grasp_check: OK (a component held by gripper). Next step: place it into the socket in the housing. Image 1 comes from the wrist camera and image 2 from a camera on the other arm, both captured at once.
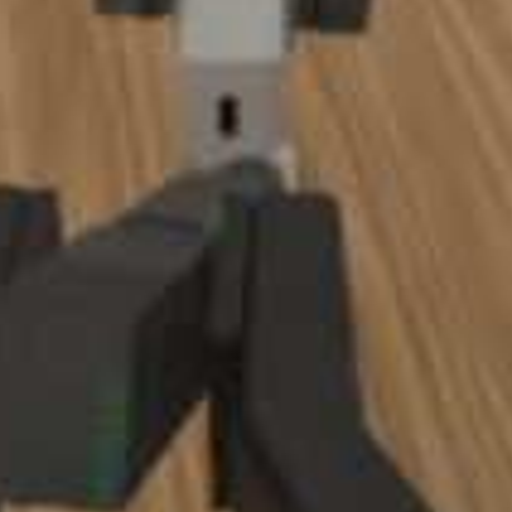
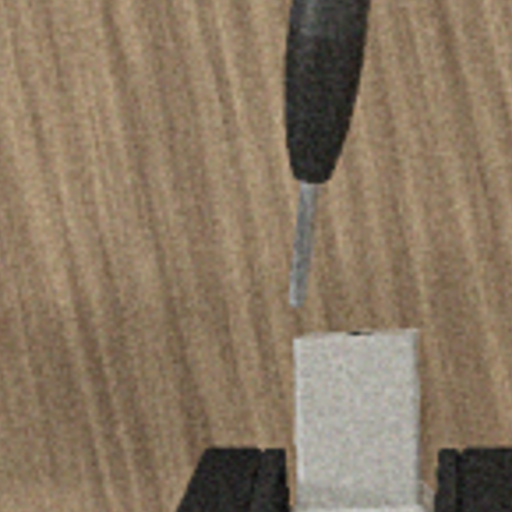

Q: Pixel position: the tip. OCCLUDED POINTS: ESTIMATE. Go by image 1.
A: [287, 169]
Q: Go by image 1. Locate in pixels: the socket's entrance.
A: [228, 116]
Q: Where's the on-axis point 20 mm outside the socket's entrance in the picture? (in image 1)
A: [223, 233]
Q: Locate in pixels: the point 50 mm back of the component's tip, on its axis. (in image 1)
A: [201, 255]
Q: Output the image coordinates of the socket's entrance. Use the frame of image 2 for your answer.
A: [359, 333]
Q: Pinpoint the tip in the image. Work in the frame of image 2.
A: [298, 297]
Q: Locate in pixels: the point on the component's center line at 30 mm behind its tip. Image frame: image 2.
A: [325, 60]
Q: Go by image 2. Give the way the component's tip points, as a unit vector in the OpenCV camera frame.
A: [-0.16, 0.89, 0.42]
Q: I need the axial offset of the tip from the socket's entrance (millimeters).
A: 4.2 mm
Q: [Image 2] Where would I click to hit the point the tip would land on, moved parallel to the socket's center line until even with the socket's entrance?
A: [299, 334]
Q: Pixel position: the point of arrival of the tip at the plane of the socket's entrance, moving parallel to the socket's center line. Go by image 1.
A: [287, 146]
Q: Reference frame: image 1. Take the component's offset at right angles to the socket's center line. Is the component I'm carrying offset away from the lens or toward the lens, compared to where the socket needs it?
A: It's offset away from the lens.
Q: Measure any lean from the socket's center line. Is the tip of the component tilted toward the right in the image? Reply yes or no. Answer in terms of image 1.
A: yes
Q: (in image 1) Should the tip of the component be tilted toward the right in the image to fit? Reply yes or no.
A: no
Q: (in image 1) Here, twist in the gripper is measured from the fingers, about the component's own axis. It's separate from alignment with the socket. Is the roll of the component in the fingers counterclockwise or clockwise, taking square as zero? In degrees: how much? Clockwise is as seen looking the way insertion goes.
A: Can't tell exactly from this view: somewhere between 20 degrees clockwise and 9 degrees counterclockwise. I'd look again from closer, or from another side.
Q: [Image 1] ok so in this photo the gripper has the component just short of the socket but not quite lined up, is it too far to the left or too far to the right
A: too far to the right
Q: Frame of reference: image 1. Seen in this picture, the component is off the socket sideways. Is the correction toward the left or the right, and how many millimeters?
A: Toward the left, 7.3 mm
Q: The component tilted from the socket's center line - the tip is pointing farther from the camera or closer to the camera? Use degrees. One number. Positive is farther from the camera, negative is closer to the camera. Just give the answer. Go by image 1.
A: 32
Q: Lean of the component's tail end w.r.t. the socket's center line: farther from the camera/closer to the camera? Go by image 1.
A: closer
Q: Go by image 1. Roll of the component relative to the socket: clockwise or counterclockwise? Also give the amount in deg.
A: Unclear from this view: probably between 8 degrees clockwise and 21 degrees counterclockwise. I'd look again from closer, or from another side.
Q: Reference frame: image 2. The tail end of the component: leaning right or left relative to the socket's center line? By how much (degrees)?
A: right, 7 degrees
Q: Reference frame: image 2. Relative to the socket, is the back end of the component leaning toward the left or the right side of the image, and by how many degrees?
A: Toward the right side, 7 degrees
